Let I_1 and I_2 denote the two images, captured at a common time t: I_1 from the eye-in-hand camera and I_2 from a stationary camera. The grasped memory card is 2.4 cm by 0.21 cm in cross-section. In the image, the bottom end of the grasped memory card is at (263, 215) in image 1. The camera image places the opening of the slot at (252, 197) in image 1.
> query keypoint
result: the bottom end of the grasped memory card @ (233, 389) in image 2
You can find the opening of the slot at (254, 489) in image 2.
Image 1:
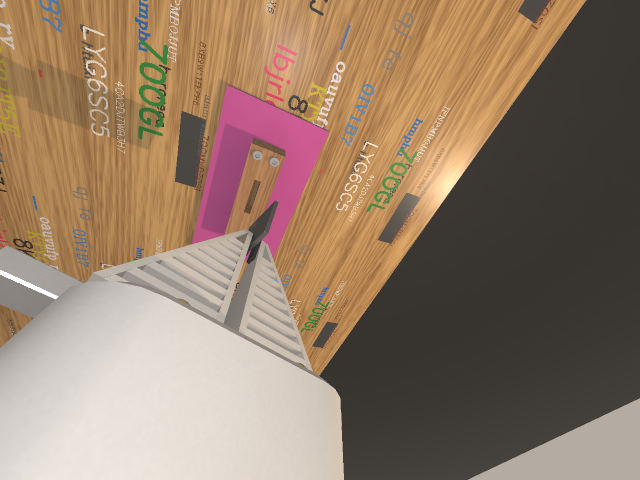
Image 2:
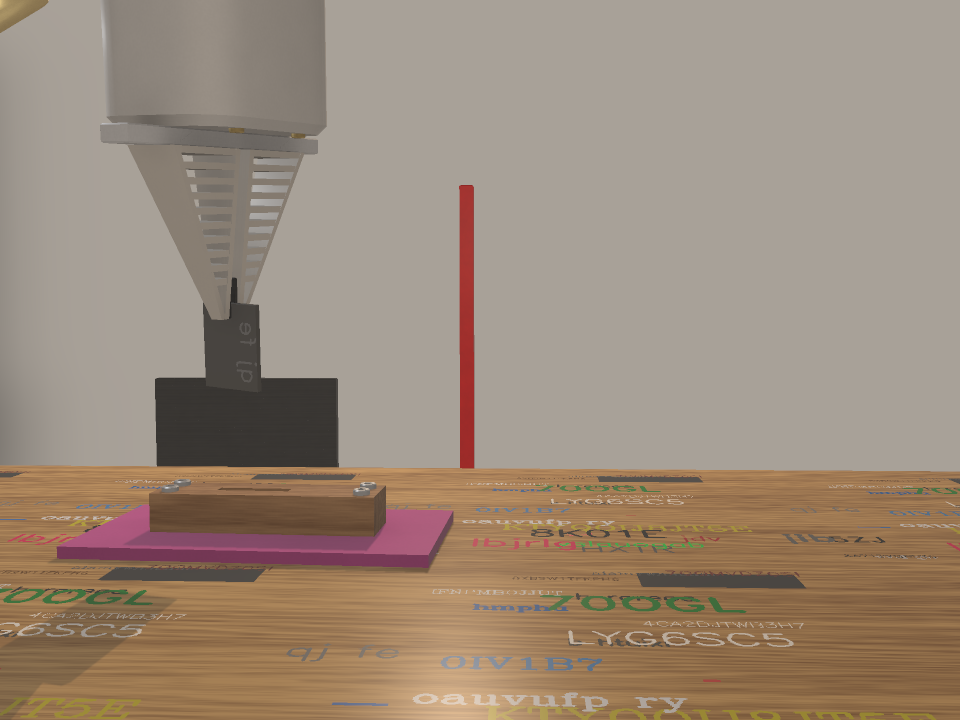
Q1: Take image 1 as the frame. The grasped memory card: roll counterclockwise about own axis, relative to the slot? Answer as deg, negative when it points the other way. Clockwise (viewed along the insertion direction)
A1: -20
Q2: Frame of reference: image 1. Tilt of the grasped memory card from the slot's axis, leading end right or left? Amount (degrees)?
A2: 7° right
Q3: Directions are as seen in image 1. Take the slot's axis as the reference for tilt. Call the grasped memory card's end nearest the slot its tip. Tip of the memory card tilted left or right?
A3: Right
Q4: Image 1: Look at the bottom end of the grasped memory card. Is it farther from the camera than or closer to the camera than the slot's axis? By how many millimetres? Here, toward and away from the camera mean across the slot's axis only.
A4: 9 mm closer
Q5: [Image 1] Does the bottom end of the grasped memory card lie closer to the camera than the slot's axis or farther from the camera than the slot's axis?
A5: closer
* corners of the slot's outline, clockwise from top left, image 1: (254, 179), (260, 181), (249, 214), (243, 212)
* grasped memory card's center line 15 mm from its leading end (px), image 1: (258, 228)
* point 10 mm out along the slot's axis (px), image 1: (250, 204)
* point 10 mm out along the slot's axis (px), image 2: (253, 462)
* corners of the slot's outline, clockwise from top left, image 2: (216, 490), (221, 487), (291, 488), (288, 491)
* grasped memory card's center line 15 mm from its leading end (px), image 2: (232, 348)
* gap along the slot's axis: 36 mm
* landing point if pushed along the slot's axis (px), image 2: (235, 484)
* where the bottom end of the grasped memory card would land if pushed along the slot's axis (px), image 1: (267, 188)
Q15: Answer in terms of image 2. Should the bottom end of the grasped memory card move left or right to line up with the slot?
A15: right
